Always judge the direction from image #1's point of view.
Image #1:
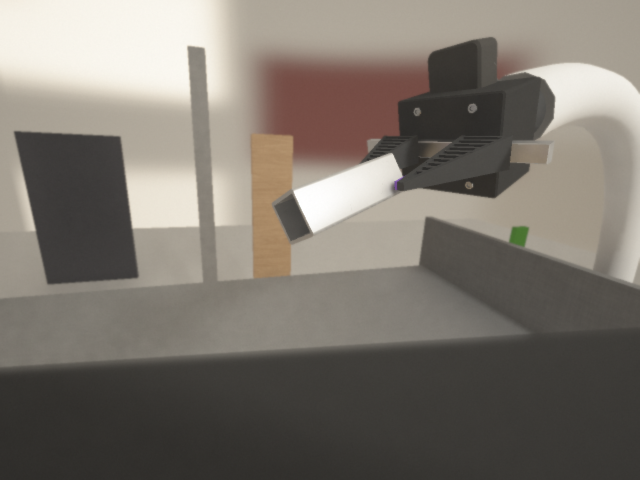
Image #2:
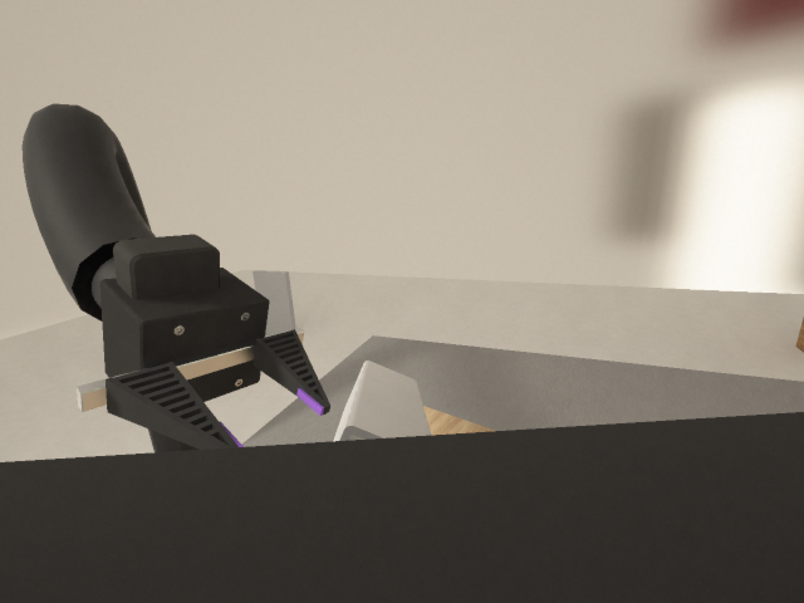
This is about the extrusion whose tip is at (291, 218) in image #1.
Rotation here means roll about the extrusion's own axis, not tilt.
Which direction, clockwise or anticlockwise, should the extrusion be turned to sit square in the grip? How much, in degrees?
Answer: 27° clockwise
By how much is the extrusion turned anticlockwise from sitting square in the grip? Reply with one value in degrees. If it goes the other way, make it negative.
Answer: 27
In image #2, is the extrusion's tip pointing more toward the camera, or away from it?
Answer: away
